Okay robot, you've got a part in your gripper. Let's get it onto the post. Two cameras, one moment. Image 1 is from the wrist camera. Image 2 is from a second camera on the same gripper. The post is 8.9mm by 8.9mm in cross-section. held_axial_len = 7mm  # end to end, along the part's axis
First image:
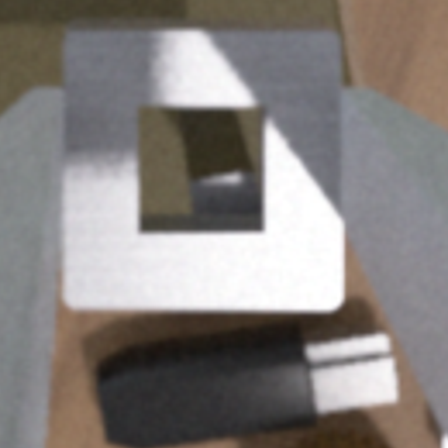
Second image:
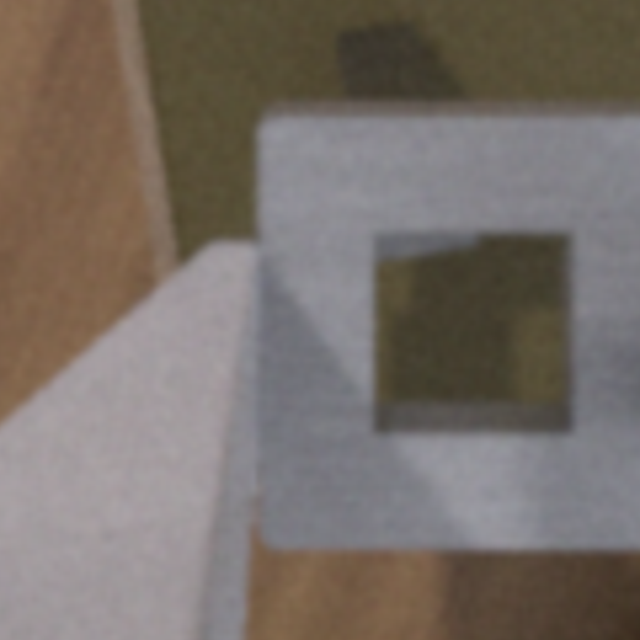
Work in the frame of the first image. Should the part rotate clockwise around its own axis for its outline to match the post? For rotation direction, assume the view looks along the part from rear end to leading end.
no

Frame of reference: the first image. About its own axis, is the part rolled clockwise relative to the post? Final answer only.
yes

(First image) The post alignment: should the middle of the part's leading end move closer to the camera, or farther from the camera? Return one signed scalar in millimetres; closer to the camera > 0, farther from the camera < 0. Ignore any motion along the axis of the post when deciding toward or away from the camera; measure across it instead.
-8.8

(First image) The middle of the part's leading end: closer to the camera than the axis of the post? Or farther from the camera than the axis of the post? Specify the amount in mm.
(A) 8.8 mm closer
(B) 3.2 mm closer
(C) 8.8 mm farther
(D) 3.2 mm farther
A

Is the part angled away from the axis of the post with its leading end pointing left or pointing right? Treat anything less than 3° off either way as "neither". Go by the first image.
neither

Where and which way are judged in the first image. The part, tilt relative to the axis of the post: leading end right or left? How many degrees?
left, 1°

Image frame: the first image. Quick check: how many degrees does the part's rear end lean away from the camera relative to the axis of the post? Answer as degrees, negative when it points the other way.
3
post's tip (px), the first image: (227, 211)
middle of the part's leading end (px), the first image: (198, 151)
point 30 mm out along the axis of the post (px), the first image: (246, 297)
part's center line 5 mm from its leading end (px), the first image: (201, 163)
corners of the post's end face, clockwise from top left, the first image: (188, 181), (255, 171), (266, 240), (199, 250)
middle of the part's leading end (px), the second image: (466, 307)
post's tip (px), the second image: (418, 201)
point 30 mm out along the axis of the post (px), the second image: (451, 322)
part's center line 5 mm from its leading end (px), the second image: (471, 325)
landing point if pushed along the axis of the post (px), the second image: (463, 297)
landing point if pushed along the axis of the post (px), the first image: (197, 146)

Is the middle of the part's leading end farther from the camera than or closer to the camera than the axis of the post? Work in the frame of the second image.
farther

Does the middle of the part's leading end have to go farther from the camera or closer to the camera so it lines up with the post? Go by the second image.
closer
